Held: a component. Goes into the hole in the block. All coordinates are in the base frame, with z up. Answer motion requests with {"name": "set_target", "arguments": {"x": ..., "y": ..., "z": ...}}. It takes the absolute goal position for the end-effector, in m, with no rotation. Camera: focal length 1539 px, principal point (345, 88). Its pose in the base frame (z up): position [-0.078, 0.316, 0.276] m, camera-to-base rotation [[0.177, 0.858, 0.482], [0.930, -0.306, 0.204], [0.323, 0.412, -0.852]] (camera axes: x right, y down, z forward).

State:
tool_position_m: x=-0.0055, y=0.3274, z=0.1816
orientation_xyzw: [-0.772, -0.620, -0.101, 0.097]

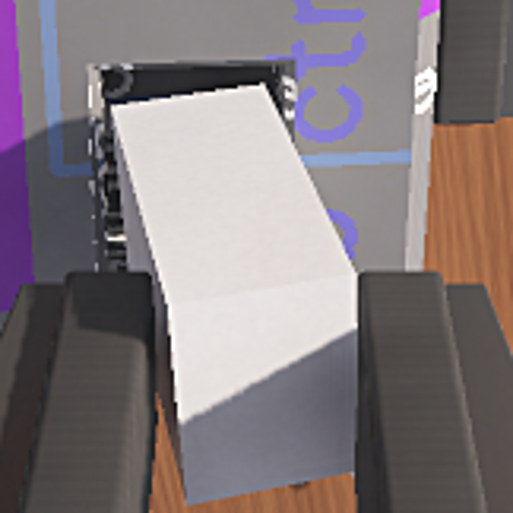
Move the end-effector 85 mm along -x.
{"name": "set_target", "arguments": {"x": -0.0905, "y": 0.3274, "z": 0.1816}}
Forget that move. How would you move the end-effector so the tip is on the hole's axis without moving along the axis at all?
{"name": "set_target", "arguments": {"x": -0.0058, "y": 0.3274, "z": 0.1816}}
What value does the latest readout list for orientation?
[-0.772, -0.620, -0.101, 0.097]
